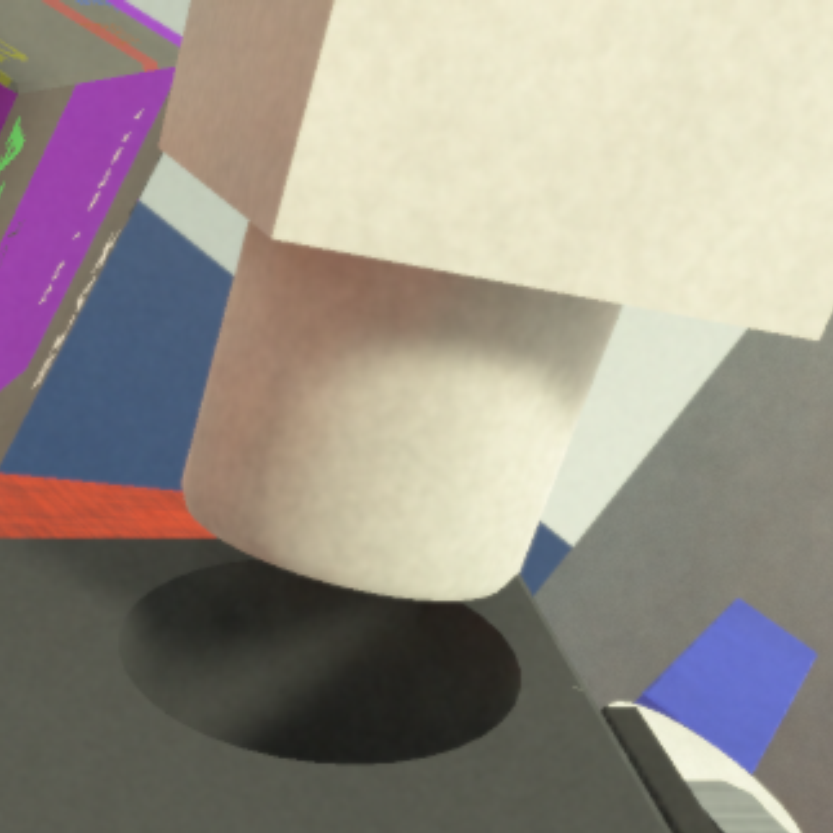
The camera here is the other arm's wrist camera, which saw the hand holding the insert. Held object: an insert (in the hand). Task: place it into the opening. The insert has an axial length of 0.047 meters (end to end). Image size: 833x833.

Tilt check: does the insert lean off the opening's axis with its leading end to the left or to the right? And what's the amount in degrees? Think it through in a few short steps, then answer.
Leading end at [344, 535]
20 mm back along its center line: [471, 139]
If it were straight, that would be at [414, 143]
The difference has a component of 56.9 px to the right
At about 21.55 px/mm, that's 56.9 / 21.55 = 2.6 mm
Its rear end leans asin(2.6 / 20) = 7° that way, so its leading end points to the left
Answer: 7 degrees left

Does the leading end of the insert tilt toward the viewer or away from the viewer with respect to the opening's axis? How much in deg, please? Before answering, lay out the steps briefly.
If it were straight, the insert would be seen about 64° from end-on
It's seen about 75° from end-on
Its rear end leans 75 - 64 = 11° away from the viewer, so its leading end points toward the viewer
Answer: 11 degrees toward

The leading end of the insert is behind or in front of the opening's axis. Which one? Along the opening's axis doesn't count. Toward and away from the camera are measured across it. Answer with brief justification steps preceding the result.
Leading end at [344, 535], opening at [316, 651]
Gap along the axis ≈ 4.2 mm
Pushed straight in, it lands at [332, 603]
Its miss has a component of 49.6 px away from the viewer
Scale that way ≈ 8.81 px/mm
Offset = 49.6 / 8.81 = 5.6 mm
Answer: Behind
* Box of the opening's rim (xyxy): [118, 559, 519, 763]
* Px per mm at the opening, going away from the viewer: 9.3
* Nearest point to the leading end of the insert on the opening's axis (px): [328, 581]
